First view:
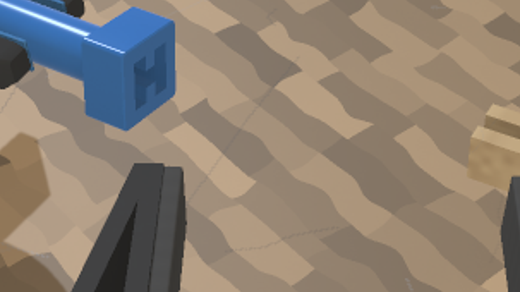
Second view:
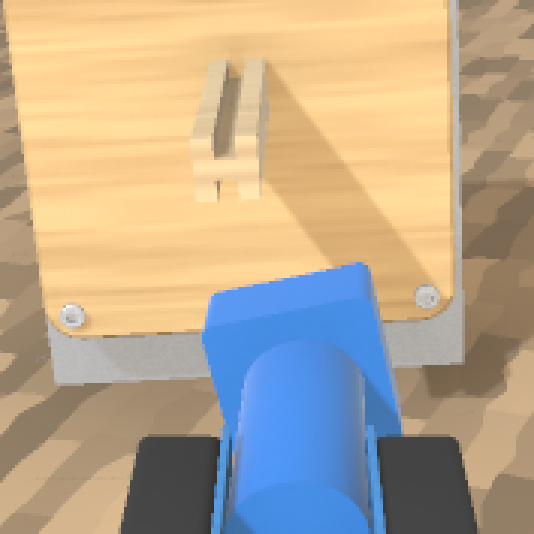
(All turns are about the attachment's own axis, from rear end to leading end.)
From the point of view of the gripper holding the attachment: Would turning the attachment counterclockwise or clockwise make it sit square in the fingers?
Clockwise

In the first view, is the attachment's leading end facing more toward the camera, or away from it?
Toward

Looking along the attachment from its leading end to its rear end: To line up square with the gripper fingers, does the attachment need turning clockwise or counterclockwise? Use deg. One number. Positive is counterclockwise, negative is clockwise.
+13

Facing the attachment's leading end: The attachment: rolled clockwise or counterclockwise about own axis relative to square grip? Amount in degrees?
Clockwise, 13°

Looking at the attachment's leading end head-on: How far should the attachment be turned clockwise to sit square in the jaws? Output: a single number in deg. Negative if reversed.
-13
